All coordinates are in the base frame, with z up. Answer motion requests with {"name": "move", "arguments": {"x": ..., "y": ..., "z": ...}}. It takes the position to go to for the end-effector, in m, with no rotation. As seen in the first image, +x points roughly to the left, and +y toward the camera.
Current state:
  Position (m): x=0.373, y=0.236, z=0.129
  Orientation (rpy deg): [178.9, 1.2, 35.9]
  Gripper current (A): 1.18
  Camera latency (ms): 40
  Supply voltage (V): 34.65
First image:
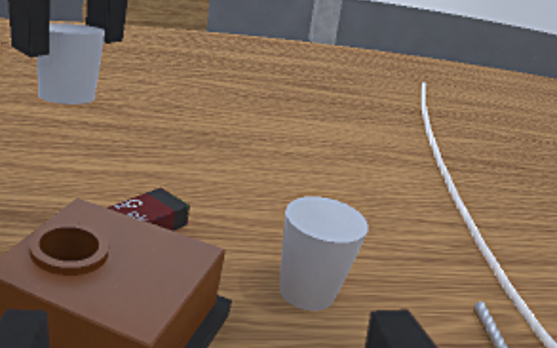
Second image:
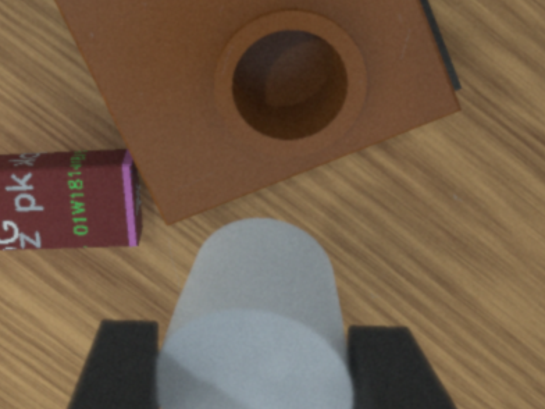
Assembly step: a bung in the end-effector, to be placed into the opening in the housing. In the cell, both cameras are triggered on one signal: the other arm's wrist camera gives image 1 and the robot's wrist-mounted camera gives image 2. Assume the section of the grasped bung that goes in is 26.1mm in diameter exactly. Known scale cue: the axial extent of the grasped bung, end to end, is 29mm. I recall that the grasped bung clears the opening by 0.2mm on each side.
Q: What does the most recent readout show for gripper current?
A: 1.18 A

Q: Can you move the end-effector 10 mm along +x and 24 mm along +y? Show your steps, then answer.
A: Now at x=0.373, y=0.236, z=0.129
Move by x=0.010, y=0.024, z=0.000
x: 0.373 + 0.010 = 0.383
y: 0.236 + 0.024 = 0.260
z: 0.129 + 0.000 = 0.129
Final answer: {"name": "move", "arguments": {"x": 0.383, "y": 0.260, "z": 0.129}}
